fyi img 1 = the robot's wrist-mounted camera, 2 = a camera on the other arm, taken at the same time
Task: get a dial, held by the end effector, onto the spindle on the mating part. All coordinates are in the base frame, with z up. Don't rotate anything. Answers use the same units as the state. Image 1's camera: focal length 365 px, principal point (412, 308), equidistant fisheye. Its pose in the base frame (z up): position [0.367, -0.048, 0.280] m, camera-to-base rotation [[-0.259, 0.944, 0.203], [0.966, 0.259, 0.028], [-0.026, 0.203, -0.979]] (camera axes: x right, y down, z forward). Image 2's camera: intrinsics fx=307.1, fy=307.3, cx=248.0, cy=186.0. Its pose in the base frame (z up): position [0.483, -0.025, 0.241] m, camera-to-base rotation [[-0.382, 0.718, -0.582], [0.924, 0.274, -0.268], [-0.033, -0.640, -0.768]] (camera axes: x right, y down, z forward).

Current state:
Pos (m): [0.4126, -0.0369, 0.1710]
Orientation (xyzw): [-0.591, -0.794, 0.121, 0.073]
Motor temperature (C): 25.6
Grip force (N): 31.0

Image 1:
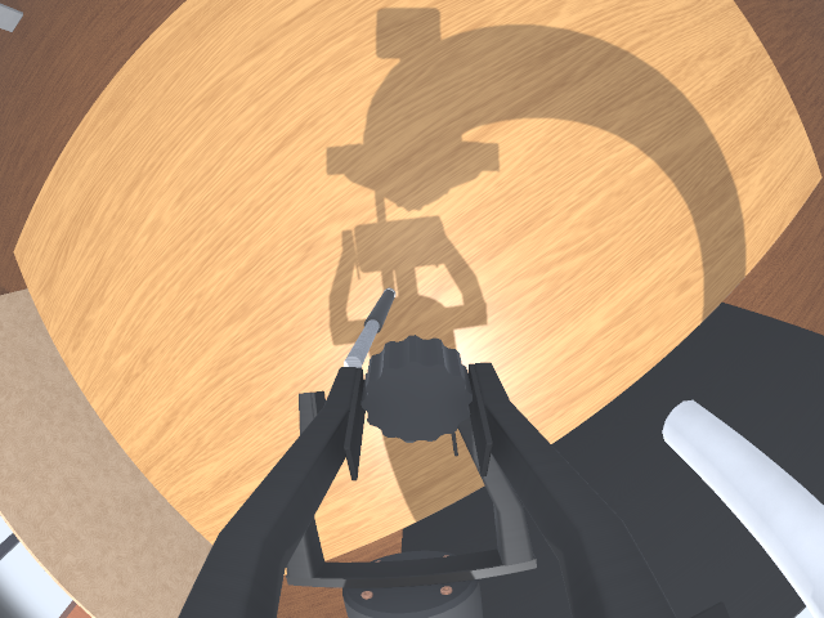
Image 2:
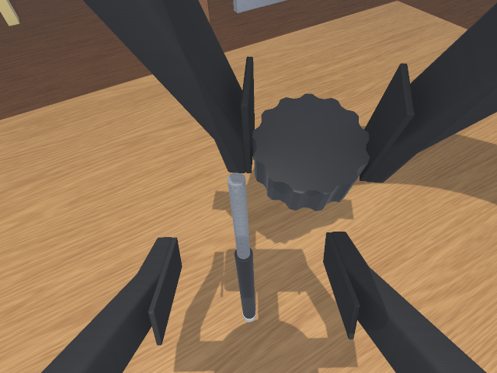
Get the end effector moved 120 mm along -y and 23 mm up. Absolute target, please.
[0.4126, -0.1569, 0.1940]
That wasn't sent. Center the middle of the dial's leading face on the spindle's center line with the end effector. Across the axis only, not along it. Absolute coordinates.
[0.4184, -0.0594, 0.1710]
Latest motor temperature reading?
25.6 C
